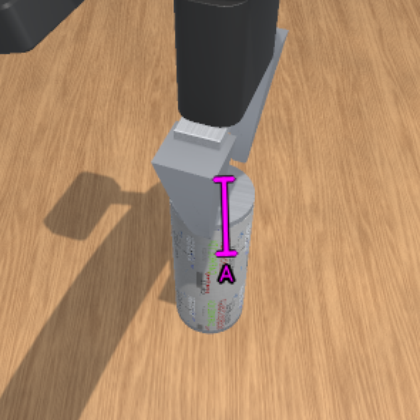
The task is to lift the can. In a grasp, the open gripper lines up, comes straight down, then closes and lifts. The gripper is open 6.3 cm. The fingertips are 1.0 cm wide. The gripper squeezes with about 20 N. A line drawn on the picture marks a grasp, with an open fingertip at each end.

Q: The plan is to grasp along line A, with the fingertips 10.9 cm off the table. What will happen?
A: It's held firmly, and lifts cleanly.
